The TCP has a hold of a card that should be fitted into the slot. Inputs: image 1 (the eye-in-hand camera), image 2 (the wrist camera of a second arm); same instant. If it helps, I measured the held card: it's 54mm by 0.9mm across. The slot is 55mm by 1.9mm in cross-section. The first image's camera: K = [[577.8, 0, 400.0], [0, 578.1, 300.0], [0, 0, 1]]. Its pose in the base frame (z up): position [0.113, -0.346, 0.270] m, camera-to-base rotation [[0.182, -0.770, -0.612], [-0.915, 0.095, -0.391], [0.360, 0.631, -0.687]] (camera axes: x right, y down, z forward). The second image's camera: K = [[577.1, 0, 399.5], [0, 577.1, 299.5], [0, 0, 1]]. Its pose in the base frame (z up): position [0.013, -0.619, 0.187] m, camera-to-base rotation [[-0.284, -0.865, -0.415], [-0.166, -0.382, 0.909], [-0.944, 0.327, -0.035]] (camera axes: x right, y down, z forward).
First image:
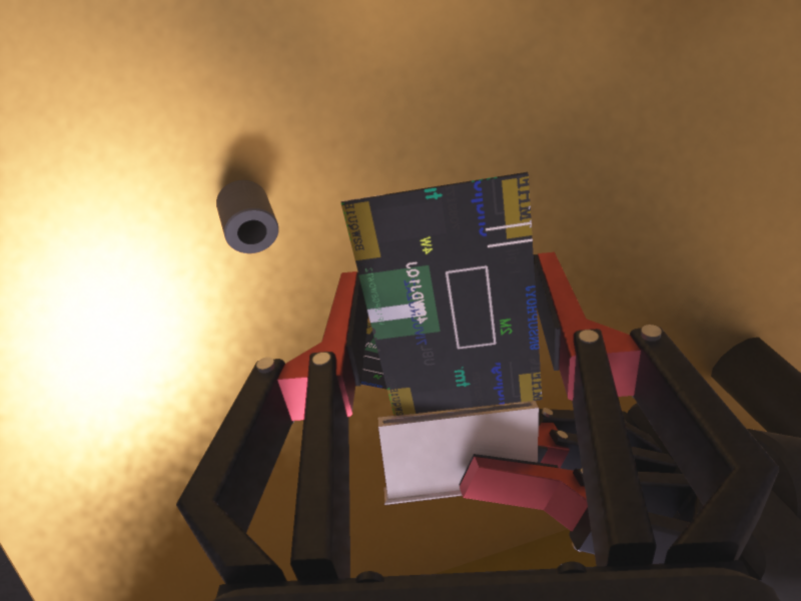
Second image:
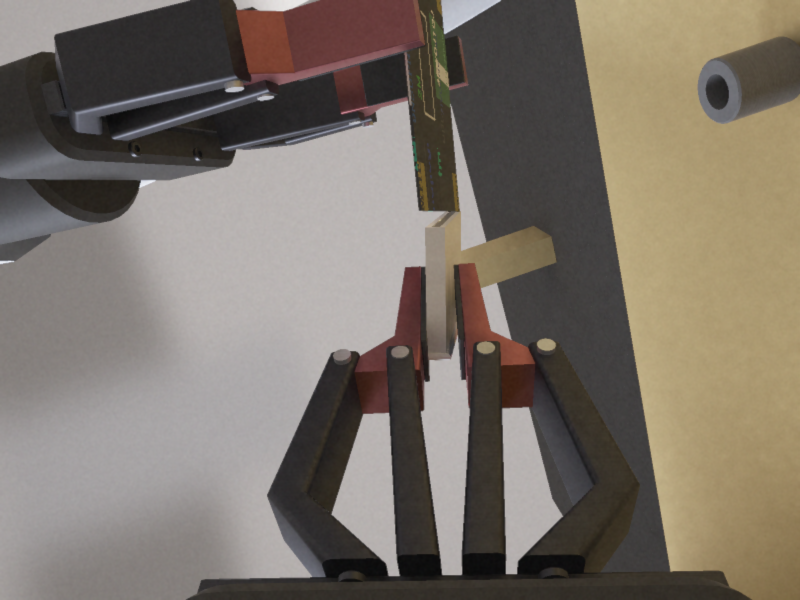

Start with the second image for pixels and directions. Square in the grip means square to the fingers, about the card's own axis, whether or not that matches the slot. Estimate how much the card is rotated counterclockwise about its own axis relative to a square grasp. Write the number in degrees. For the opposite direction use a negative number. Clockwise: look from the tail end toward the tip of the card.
0

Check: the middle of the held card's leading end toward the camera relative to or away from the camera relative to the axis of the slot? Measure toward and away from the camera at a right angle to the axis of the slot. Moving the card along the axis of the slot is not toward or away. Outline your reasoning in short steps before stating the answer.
The second image: tip at (442, 211), slot at (445, 218)
The first image: tip at (466, 407), slot at (457, 412)
Let g be the gap along the axis, d the offset away from the second image's camera, and s the offset to the right in the second image
s ≈ -1.0 mm
In the second image it looks 2.1 mm out along the axis: 1.0 g + 0.09 d = 2.1
In the first image it looks 3.5 mm across the axis (right is positive): -0.97 d - 0.22 s = 3.5
Solving: g = 2.4 mm, d = -3.4 mm
Answer: toward

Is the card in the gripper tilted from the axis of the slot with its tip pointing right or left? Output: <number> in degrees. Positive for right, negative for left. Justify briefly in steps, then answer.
Tip at (442, 211)
50 mm back along its center line: (426, 45)
If it were straight, that would be at (440, 39)
The difference has a component of 13.8 px left
At about 3.37 px/mm, that's 13.8 / 3.37 = 4.1 mm
Its tail end leans asin(4.1 / 50) = 5° that way, so its tip points right
Answer: 5

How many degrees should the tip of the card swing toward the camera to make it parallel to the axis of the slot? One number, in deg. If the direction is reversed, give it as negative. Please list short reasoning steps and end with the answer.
If it were straight, the card would be seen about 86° from end-on
It's seen about 92° from end-on
Its tail end leans 92 - 86 = 6° away from the camera, so its tip points toward the camera
Answer: -6

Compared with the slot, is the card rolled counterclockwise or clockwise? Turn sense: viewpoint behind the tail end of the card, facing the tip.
clockwise
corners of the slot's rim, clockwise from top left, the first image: (384, 419), (529, 402), (531, 405), (384, 423)
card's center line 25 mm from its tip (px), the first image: (458, 353)
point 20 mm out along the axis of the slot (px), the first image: (454, 367)
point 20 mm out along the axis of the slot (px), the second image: (444, 153)
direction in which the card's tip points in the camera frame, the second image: [0.10, 0.99, 0.12]
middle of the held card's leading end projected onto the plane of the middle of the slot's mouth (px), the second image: (442, 219)
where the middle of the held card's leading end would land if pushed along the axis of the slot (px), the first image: (467, 412)
